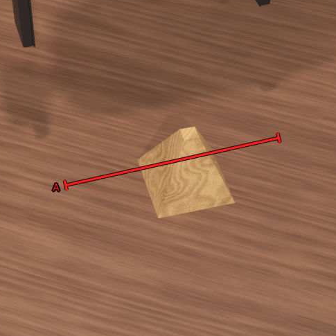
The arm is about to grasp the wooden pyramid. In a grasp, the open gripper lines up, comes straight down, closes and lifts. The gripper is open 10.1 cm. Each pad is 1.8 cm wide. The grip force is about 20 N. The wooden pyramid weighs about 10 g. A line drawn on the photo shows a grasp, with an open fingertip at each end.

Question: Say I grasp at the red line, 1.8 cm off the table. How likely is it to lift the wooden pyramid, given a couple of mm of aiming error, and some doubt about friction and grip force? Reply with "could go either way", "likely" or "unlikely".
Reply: likely
